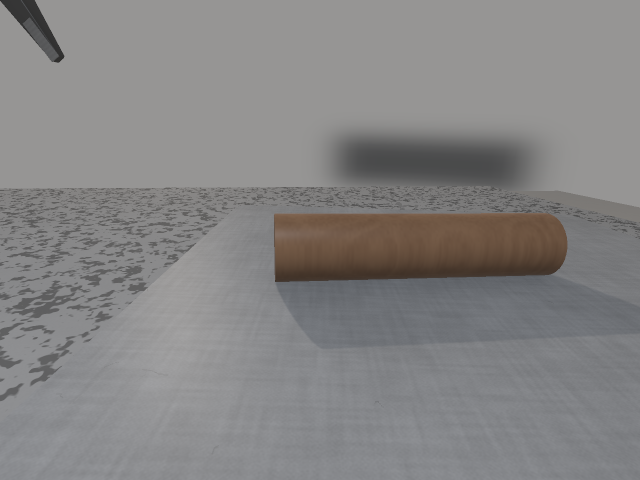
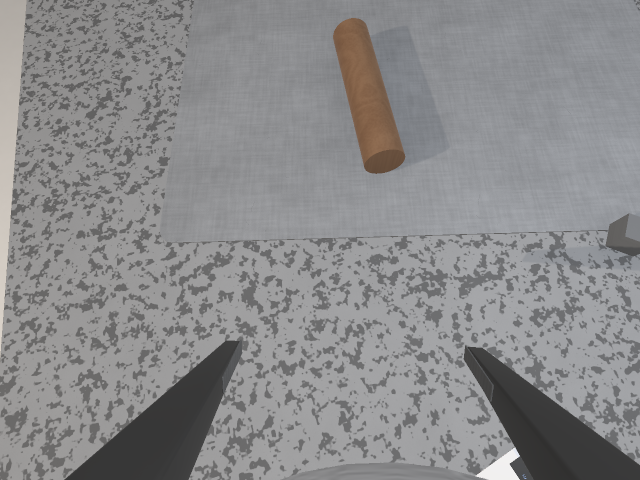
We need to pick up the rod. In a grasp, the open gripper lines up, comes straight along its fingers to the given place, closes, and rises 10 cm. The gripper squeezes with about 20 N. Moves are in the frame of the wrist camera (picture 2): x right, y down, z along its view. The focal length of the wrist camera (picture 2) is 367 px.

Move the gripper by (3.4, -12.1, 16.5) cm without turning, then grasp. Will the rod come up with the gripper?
Yes

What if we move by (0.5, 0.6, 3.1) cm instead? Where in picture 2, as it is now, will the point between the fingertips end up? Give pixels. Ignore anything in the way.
(356, 343)

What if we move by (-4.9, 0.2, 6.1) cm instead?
(263, 322)
